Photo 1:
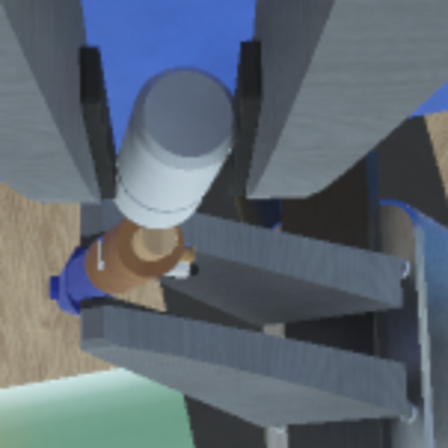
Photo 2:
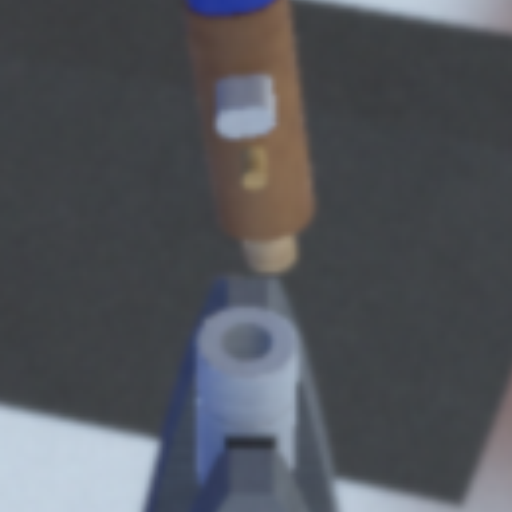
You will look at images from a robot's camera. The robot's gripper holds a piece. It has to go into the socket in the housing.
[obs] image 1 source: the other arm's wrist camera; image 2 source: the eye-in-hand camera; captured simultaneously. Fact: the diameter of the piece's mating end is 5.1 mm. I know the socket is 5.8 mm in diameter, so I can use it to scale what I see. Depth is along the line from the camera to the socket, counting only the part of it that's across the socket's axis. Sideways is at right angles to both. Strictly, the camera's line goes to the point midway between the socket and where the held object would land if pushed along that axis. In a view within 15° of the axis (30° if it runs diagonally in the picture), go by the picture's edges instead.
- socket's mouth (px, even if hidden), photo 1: (156,184)
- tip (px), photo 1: (159,237)
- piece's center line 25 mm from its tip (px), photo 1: (123,258)
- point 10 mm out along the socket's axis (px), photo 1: (145,207)
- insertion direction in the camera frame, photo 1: [0.12, -0.17, -0.98]
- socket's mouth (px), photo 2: (246,341)
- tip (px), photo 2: (271,257)
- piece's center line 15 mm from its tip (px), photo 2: (254,141)
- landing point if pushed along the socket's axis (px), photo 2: (268,359)
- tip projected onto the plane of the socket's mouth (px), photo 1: (177,203)
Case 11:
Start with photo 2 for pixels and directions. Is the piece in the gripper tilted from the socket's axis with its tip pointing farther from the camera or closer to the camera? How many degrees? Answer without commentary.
5 deg closer
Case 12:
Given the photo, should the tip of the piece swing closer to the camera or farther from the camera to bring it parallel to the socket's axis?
farther
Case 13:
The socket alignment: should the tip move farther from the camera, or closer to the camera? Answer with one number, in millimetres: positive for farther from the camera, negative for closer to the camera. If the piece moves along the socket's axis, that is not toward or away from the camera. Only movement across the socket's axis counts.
+3
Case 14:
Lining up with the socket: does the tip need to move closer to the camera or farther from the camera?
farther
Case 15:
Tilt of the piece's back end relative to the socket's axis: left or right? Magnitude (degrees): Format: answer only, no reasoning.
8 deg left
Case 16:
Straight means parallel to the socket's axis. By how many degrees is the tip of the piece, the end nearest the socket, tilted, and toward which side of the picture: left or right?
8° to the right
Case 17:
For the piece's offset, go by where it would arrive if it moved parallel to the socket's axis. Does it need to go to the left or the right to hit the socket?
left
